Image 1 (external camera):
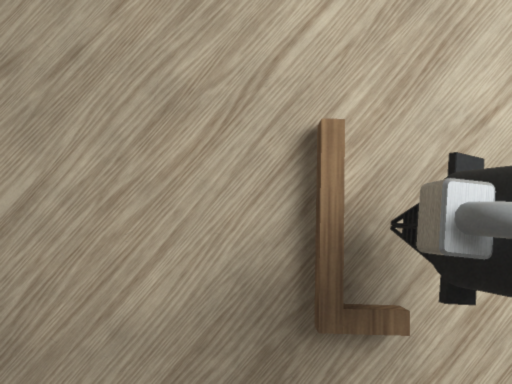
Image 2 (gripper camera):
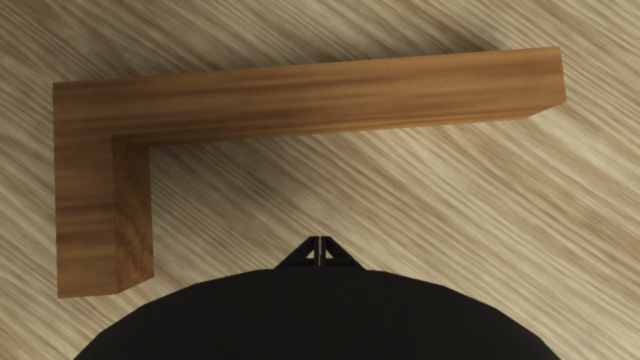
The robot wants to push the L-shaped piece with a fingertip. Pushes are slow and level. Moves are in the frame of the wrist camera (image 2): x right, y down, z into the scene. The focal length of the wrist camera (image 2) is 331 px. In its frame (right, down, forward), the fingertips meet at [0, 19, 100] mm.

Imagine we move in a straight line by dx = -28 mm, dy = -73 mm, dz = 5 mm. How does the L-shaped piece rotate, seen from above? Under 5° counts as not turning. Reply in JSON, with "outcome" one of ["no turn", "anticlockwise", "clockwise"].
{"outcome": "anticlockwise"}

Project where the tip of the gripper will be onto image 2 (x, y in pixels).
[232, 8]

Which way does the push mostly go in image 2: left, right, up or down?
up

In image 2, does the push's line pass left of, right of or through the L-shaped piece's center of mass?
Right of it
